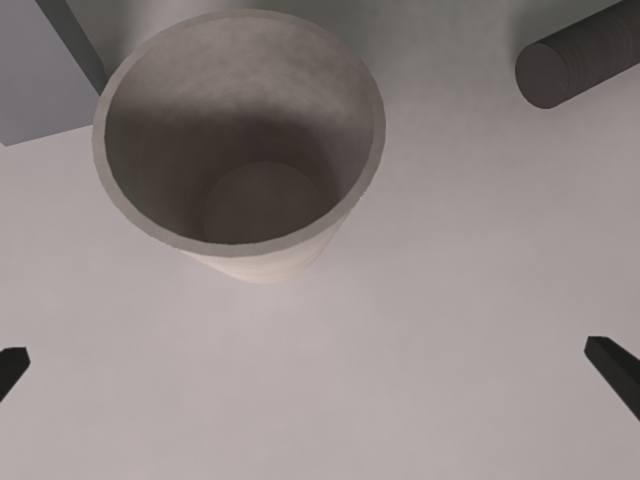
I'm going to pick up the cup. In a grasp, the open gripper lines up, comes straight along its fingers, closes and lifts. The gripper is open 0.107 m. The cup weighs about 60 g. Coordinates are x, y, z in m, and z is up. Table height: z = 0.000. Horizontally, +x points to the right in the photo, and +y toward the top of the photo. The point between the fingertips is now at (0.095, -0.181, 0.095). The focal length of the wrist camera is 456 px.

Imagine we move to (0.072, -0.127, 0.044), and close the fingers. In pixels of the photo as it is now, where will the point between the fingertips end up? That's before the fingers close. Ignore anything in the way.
(244, 203)

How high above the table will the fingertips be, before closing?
0.044 m

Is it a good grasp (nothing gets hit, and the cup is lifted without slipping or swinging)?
Yes

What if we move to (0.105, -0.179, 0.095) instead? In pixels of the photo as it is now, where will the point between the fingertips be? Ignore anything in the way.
(363, 334)

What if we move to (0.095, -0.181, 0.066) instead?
(311, 363)
